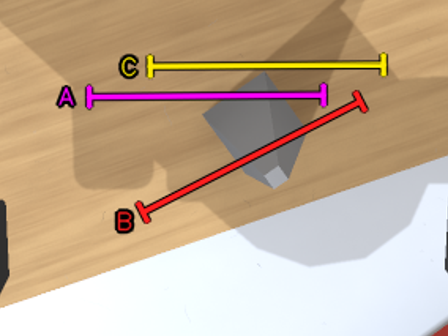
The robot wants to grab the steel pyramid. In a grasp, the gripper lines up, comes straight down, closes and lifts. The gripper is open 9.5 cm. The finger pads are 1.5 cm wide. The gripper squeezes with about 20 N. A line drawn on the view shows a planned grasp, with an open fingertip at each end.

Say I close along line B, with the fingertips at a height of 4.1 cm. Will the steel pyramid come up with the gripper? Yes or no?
Yes
